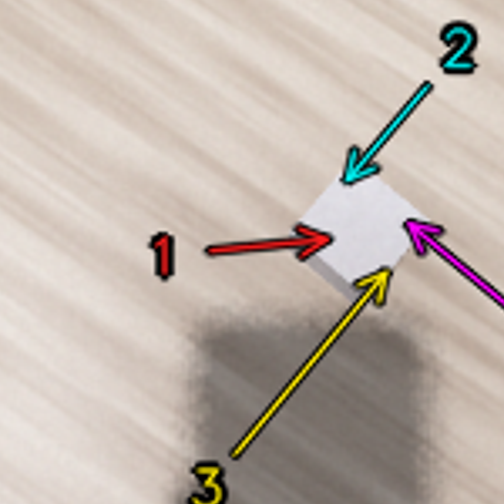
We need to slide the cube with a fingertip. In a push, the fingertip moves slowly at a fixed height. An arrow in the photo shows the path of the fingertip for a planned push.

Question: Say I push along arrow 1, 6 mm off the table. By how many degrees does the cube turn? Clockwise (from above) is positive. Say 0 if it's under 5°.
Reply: 0
